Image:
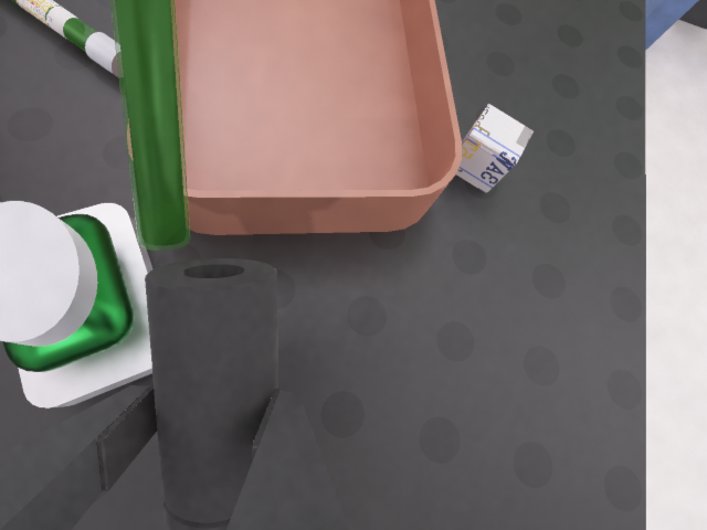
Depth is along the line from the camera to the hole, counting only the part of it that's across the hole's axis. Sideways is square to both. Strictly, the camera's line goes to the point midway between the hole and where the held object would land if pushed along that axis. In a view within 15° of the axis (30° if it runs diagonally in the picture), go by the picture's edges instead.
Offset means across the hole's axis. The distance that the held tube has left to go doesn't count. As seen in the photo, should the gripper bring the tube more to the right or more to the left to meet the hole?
It should bring it more to the right.
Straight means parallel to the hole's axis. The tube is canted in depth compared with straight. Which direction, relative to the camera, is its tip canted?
Away from the camera
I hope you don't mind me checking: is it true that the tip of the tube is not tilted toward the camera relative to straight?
Yes
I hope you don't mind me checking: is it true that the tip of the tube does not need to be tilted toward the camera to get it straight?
No
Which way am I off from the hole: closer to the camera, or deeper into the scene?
Deeper into the scene.
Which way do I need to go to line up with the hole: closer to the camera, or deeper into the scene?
Closer to the camera.
